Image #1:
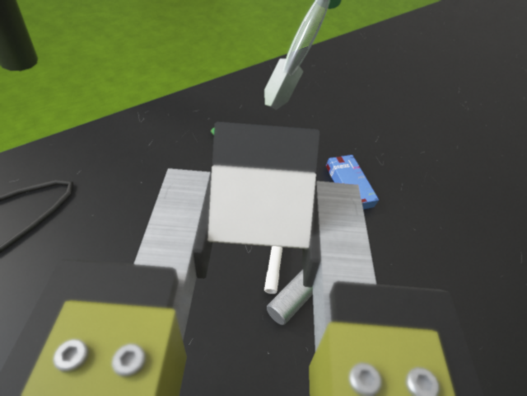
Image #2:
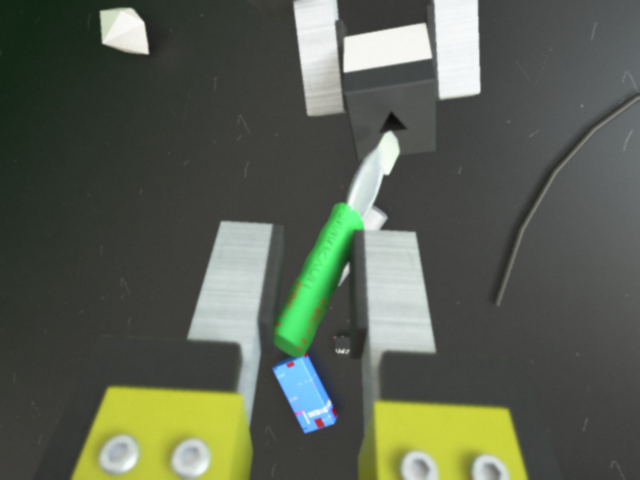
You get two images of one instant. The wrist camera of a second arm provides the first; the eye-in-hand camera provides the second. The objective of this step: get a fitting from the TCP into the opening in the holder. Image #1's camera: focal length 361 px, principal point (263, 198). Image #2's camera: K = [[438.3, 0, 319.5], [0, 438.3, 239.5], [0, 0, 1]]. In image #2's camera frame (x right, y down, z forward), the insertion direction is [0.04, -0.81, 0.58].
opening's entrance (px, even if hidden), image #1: (266, 129)
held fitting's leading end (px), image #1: (270, 106)
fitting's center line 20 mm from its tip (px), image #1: (312, 22)
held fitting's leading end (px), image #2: (391, 135)
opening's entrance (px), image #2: (392, 124)
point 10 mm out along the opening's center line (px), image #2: (394, 153)
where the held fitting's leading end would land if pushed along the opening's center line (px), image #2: (390, 122)
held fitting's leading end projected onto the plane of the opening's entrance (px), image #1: (268, 129)
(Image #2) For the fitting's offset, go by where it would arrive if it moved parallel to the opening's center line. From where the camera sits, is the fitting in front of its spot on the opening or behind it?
in front
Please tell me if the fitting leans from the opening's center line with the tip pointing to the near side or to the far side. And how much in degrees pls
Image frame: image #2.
near side, 1°
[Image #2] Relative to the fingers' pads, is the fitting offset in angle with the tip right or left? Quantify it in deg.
right, 22°
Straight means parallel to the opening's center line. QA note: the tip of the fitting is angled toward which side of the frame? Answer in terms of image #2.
Right
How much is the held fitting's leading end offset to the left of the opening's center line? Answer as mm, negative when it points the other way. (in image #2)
0.5
